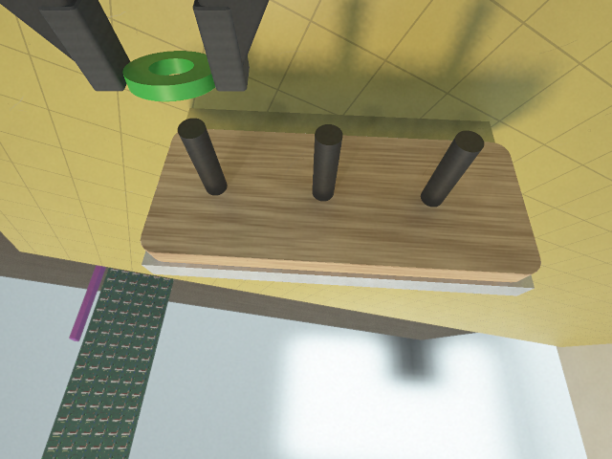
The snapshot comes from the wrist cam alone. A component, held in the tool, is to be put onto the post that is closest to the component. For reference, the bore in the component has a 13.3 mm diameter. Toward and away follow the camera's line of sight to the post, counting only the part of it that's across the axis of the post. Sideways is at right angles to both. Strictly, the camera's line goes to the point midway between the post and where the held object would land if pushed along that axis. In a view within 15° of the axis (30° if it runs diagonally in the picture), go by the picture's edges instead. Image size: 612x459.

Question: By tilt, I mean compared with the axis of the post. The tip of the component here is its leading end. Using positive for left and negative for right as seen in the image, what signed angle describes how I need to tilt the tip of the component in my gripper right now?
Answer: -8°

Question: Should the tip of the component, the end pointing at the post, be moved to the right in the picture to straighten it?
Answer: Yes

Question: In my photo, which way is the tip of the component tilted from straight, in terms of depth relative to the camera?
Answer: Toward the camera

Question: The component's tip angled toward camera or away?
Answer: toward

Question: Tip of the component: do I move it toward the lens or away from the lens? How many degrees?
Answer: Away from the lens, 14°

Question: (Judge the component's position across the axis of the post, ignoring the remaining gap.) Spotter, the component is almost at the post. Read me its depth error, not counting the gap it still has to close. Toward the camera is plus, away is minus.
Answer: +2.8 mm

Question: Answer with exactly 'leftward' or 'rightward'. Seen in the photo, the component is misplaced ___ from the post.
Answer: rightward
